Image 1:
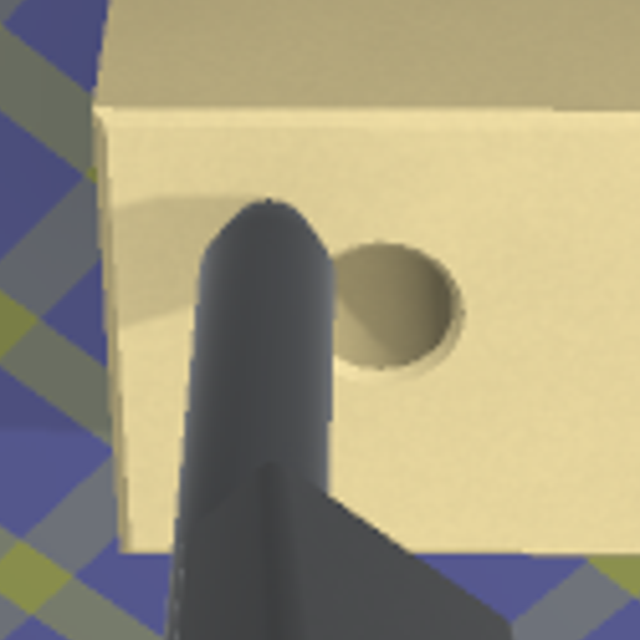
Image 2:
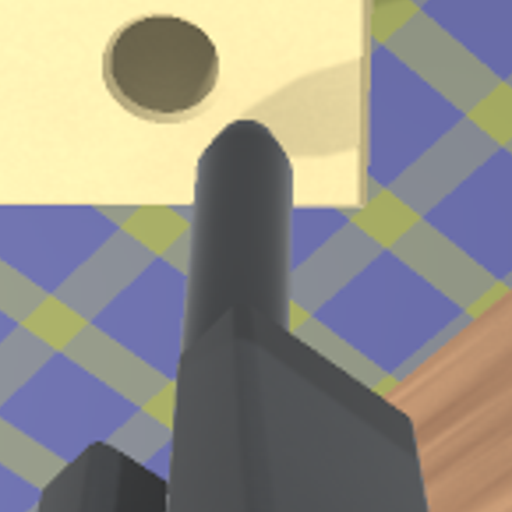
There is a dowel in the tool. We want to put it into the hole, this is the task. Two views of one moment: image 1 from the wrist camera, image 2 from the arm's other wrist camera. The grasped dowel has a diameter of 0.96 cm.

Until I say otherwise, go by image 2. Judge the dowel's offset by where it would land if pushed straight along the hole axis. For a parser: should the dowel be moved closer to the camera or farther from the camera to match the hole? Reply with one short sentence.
It should be moved closer to the camera.
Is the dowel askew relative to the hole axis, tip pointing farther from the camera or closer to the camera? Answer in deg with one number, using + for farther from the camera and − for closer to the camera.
0
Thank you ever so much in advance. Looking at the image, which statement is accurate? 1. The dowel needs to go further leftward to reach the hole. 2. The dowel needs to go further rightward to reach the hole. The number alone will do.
1
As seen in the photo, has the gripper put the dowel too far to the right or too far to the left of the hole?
It has put it too far to the right.
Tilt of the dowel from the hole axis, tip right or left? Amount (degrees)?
0 degrees
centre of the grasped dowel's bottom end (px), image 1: (269, 234)
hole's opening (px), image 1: (380, 314)
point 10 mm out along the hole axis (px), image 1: (380, 389)
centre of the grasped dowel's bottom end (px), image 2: (246, 144)
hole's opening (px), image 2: (164, 68)
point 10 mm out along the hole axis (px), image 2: (158, 119)
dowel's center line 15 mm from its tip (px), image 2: (241, 225)
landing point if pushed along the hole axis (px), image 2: (246, 137)
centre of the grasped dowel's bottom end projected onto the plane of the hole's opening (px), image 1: (270, 223)
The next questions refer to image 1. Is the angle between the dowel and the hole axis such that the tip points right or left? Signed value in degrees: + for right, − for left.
0
